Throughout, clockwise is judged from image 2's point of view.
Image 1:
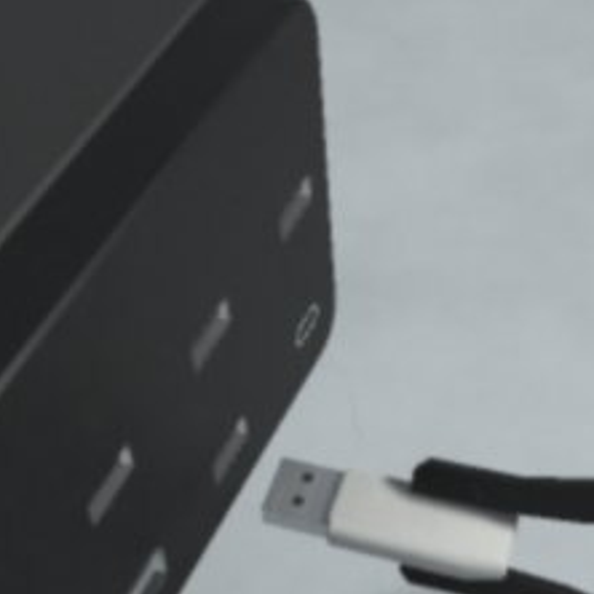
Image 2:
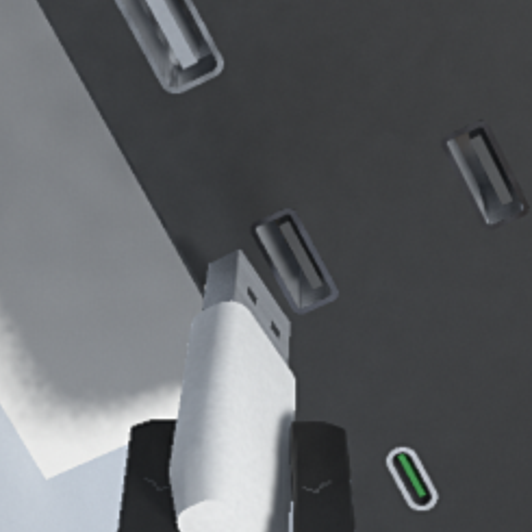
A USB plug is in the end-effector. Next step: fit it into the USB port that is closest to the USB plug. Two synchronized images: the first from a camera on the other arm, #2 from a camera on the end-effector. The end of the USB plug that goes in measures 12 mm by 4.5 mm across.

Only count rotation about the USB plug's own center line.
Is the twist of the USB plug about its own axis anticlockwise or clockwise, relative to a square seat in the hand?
anticlockwise
